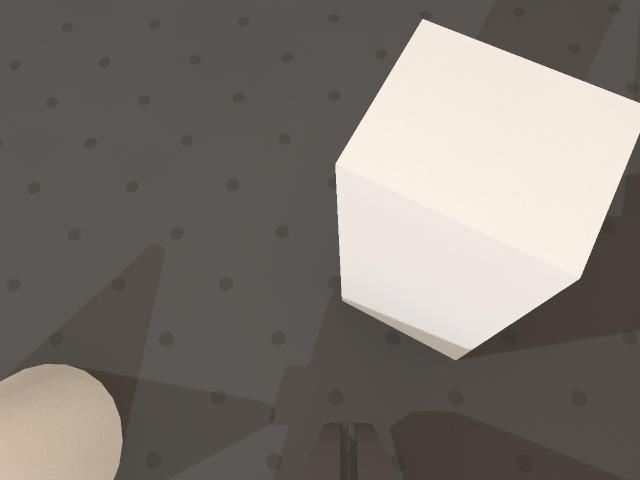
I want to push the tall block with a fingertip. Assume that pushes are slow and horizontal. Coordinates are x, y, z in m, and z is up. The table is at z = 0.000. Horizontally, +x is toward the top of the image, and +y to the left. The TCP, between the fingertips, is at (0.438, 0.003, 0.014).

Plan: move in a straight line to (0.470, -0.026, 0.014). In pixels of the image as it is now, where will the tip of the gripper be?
(461, 293)

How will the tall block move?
It slides, and turns counterclockwise by about 35° (seen from above).

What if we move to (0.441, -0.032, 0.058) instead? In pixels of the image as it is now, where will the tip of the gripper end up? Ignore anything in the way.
(582, 409)
